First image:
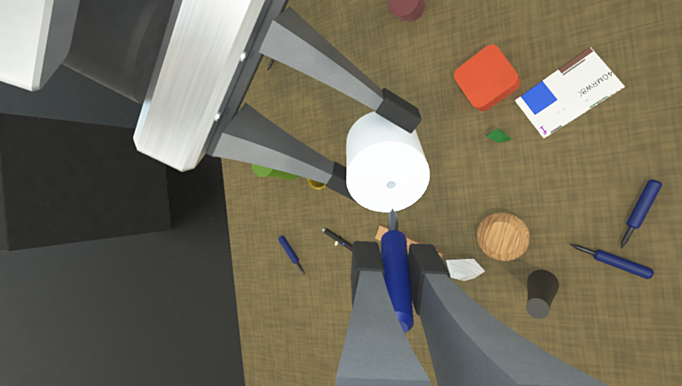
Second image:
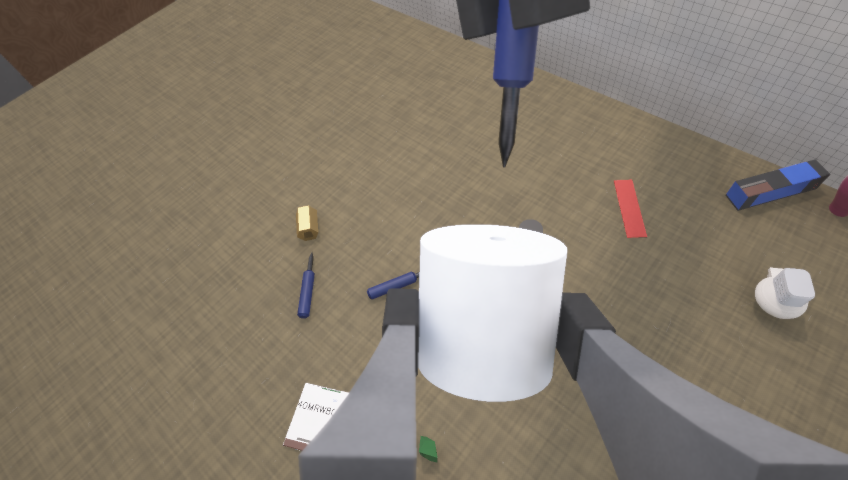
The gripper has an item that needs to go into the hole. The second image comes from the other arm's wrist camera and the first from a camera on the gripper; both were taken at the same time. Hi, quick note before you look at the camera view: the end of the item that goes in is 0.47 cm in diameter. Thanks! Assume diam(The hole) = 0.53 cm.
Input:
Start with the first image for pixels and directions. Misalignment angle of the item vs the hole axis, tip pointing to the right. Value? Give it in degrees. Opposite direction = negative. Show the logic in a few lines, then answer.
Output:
Tip at (392,208)
50 mm back along its center line: (395,283)
If it were straight, that would be at (405,288)
The difference has a component of 9.4 px to the left
At about 2.7 px/mm, that's 9.4 / 2.7 = 3.5 mm
Its back end leans asin(3.5 / 50) = 4° that way, so its tip points to the right
So: 4

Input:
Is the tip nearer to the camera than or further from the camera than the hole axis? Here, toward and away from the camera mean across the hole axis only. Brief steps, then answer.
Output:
The first image: tip at (392,208), hole at (391,184)
The second image: tip at (504,167), hole at (497,238)
Let g be the gap along the axis, d the offset away from the first image's camera, and s the offset to the right in the first image
s ≈ -1.3 mm
In the first image it looks 11.4 mm out along the axis: 0.55 g + 0.83 d = 11.4
In the second image it looks 21.1 mm out along the axis: 0.97 g + 0.21 d + 0.15 s = 21.1
Solving: g = 22.2 mm, d = -0.9 mm
So: Nearer

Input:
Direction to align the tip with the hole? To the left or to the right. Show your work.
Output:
Tip at (392,208), hole at (391,184)
Gap along the axis ≈ 22.3 mm
Pushed straight in, it lands at (388,183)
Its miss has a component of 2.5 px to the left
Scale that way ≈ 1.89 px/mm
Offset = 2.5 / 1.89 = 1.3 mm
So: Right

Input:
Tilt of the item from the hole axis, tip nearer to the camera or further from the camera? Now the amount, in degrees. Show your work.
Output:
If it were straight, the item would be seen about 37° from end-on
It's seen about 34° from end-on
Its back end leans 37 - 34 = 3° nearer to the camera, so its tip points further from the camera
So: Further, 3 degrees
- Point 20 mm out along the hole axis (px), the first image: (395,207)
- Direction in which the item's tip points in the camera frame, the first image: [0.10, -0.53, 0.84]
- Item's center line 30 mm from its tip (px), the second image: (514,57)
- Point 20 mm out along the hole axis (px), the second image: (502,174)
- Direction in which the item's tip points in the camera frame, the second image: [-0.03, 0.93, 0.36]
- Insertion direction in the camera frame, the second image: [-0.03, 0.96, 0.27]
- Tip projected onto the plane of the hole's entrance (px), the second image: (498,240)

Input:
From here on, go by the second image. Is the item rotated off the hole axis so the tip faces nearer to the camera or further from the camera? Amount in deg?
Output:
Further, 5 degrees

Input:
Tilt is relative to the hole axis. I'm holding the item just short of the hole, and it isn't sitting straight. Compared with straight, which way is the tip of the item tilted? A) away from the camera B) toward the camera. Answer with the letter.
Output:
A
